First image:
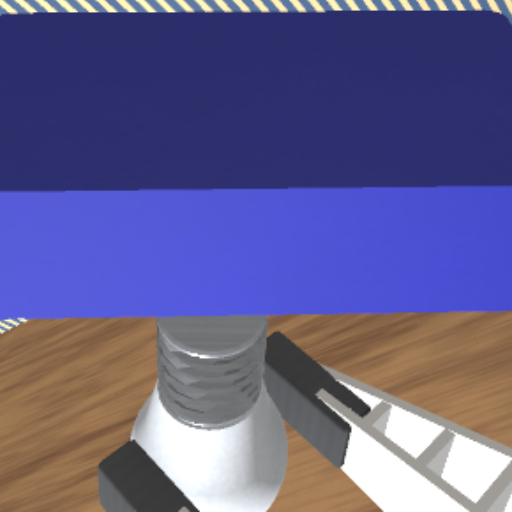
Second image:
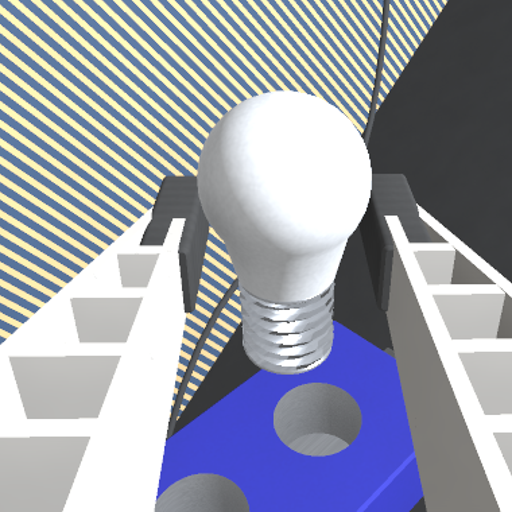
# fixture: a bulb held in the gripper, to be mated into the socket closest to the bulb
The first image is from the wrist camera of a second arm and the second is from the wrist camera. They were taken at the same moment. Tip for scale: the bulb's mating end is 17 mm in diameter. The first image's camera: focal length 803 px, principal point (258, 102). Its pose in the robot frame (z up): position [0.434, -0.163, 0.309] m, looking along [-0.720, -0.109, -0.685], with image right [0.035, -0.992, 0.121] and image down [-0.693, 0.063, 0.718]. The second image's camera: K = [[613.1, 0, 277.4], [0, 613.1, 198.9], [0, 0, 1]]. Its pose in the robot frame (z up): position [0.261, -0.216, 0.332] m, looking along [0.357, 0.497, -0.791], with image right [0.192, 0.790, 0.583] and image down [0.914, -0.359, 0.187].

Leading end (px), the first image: (212, 309)
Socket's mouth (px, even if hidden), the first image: (173, 204)
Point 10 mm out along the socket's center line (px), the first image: (176, 260)
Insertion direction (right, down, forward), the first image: [0.01, -0.84, -0.55]
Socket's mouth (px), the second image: (317, 417)
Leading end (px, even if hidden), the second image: (288, 343)
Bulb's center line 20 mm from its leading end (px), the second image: (286, 255)
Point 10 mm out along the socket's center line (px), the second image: (316, 383)
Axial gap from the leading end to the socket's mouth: 23 mm
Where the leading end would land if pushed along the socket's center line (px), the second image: (293, 423)
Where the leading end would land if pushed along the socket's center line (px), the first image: (208, 191)

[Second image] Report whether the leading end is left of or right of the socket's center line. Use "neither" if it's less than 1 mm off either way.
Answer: Left

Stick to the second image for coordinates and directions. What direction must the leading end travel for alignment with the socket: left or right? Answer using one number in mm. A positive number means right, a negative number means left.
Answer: +5

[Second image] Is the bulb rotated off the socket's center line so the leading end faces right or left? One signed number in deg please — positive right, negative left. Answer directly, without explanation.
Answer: -2

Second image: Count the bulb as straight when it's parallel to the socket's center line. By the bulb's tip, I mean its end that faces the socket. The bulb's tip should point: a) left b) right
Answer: b

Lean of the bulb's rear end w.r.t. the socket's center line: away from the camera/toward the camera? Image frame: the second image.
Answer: Away

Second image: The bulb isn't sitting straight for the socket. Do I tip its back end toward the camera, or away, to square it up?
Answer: Toward

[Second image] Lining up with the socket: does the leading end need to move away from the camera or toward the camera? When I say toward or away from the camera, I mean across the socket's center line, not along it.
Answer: Away
